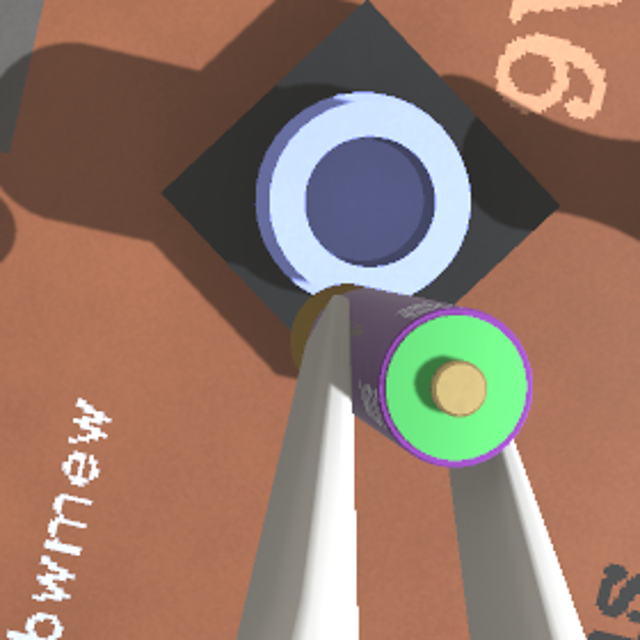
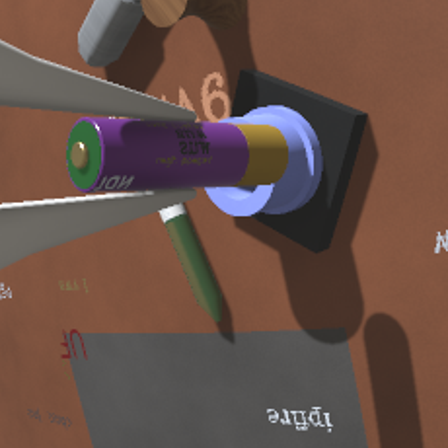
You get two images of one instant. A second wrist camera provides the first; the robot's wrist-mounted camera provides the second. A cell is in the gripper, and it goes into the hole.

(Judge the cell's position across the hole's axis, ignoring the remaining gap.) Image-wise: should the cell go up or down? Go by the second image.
Down

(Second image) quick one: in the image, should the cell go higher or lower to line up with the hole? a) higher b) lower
b

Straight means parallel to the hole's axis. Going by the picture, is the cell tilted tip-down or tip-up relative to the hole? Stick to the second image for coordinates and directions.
tip-down

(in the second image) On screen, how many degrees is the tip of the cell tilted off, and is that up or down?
7.1°, down

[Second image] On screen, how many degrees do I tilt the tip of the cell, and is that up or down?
7.1°, up

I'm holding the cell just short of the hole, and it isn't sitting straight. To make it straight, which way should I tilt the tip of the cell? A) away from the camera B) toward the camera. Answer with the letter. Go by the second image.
A

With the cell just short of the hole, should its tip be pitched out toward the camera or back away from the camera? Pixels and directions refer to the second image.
Back away from the camera

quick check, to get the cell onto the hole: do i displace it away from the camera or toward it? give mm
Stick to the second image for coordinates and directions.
away from the camera, 17.5 mm

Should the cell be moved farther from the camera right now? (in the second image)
Yes

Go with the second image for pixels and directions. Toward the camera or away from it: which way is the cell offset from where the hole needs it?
Toward
